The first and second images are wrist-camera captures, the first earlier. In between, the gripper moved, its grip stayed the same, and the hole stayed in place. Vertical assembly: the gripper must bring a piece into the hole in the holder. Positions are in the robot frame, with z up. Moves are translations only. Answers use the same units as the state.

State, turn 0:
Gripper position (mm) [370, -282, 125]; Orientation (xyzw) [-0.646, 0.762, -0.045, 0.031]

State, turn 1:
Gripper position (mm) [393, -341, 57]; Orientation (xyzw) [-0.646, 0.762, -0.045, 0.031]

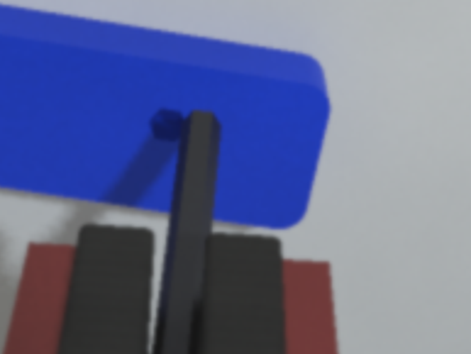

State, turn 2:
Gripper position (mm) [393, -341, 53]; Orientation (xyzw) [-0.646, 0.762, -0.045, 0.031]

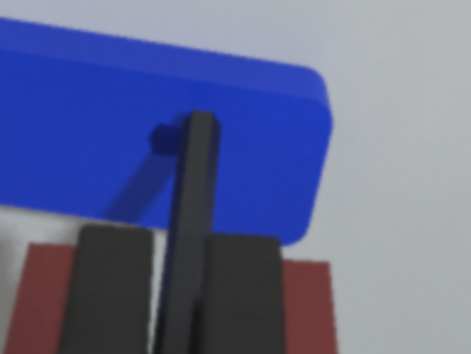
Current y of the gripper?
-341

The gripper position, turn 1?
[393, -341, 57]

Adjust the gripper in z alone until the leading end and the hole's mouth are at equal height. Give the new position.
[393, -341, 50]
